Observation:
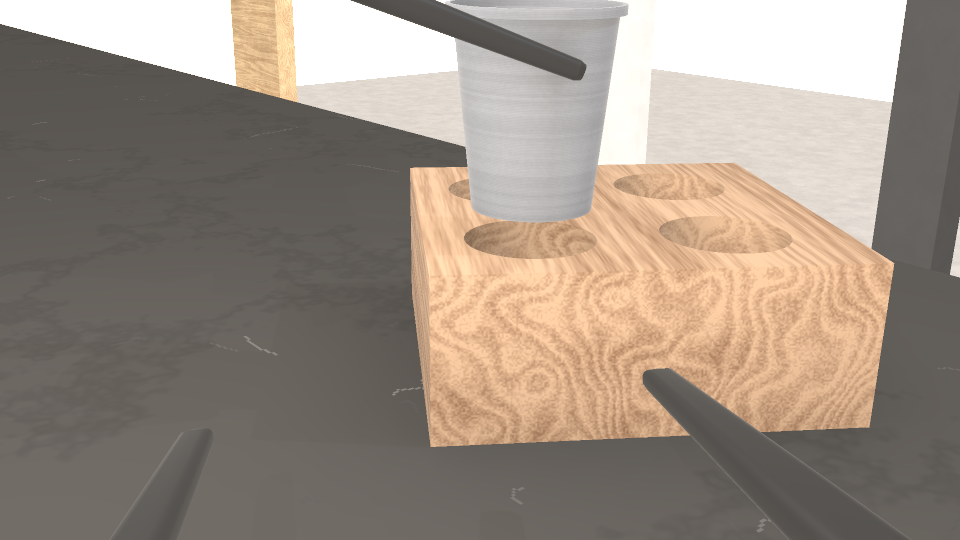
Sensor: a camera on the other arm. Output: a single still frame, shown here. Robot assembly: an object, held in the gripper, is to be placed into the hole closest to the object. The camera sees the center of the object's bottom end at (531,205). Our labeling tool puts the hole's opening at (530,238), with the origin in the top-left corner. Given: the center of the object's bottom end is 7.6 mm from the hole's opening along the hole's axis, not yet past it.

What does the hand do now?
It's lined up and straight, so push it straight in.

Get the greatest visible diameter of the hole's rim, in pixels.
133 px

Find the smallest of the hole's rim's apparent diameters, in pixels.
39 px

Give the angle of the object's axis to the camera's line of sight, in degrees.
74.9°

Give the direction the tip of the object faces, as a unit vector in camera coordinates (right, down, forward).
[-0.01, 0.95, 0.32]

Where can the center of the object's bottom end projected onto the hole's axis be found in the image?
(531,205)

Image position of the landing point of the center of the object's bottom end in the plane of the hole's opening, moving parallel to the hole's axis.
(530,238)
